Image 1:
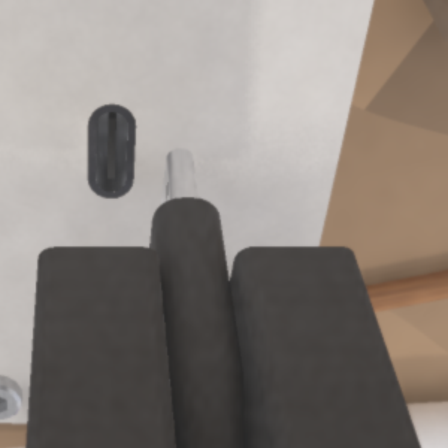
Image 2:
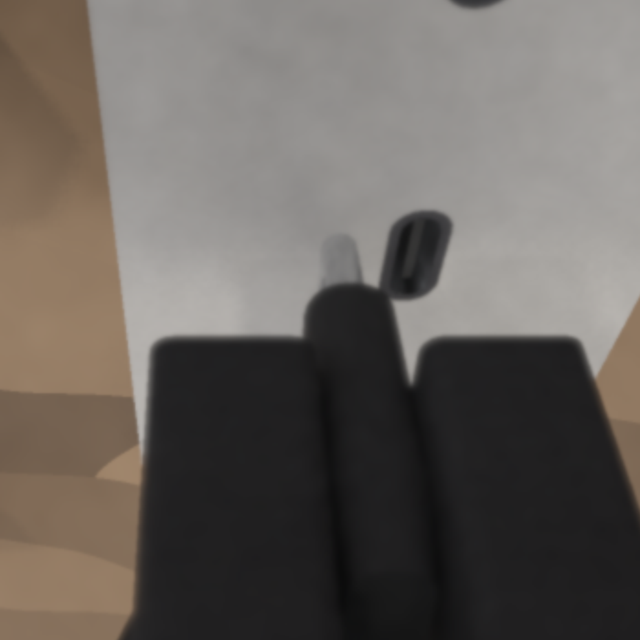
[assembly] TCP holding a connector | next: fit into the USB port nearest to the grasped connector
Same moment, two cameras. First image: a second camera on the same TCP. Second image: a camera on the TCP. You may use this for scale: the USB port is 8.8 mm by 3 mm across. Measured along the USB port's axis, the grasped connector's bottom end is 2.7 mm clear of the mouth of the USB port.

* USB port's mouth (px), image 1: (111, 153)
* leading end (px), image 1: (176, 178)
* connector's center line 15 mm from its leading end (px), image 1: (190, 308)
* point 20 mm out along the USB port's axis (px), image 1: (105, 280)
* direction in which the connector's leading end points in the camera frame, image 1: [-0.01, -0.78, 0.63]
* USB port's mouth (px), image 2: (414, 257)
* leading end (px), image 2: (335, 279)
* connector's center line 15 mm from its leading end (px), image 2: (357, 425)
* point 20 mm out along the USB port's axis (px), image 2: (463, 499)
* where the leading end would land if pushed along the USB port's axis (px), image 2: (331, 251)
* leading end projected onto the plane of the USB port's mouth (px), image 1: (175, 164)

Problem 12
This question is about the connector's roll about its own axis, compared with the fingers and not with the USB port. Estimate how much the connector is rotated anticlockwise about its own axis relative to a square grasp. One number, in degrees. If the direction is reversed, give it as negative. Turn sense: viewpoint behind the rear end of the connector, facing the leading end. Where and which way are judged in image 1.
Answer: 0.0

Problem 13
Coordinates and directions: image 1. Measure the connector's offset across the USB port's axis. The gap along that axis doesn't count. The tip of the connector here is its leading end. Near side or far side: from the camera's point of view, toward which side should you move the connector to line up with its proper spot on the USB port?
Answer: Near side

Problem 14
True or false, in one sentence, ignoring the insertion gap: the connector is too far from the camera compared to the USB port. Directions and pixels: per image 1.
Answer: True, it is too far from the camera.

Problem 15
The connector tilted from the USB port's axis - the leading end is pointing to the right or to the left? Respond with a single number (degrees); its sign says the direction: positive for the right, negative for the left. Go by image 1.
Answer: -1.6

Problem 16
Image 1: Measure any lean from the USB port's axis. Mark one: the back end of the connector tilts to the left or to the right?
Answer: right

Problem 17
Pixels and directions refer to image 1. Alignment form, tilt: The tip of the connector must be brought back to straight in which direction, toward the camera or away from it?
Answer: The tip must be brought back 15.1° away from the camera.

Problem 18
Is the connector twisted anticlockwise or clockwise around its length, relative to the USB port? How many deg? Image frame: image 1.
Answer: 0.1° clockwise

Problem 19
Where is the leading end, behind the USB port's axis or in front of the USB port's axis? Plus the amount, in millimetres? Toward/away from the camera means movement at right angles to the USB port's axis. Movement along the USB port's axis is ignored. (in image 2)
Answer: 2.5 mm in front

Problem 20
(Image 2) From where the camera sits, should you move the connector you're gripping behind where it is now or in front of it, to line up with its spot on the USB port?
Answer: Behind
